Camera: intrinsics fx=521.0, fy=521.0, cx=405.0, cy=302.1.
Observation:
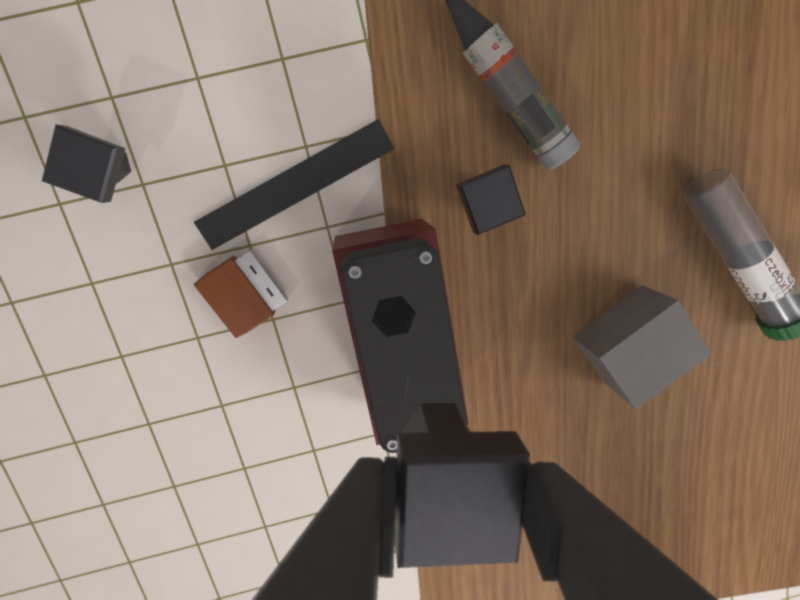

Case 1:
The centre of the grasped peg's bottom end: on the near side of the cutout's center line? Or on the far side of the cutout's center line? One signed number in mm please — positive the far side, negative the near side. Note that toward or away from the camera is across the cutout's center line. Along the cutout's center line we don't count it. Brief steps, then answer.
Tip at (435, 428), cutout at (393, 316)
Gap along the axis ≈ 85.5 mm
Pushed straight in, it lands at (401, 323)
Its miss has a component of 9.0 px to the far side
Scale that way ≈ 2.42 px/mm
Offset = 9.0 / 2.42 = 3.7 mm
Answer: 3.7
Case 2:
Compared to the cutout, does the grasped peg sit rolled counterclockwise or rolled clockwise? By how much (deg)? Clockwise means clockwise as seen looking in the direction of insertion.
13° clockwise
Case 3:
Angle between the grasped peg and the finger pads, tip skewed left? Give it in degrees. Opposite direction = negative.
6
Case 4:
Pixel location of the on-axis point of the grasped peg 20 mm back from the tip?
(451, 476)
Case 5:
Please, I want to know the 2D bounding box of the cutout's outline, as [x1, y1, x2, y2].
[372, 296, 414, 336]
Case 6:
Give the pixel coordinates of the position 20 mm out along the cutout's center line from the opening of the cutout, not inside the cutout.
(398, 332)
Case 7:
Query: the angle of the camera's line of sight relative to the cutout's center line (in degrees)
17
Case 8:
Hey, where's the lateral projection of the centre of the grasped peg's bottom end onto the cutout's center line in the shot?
(422, 417)
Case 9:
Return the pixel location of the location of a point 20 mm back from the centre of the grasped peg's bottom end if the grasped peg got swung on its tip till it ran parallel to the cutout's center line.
(451, 476)
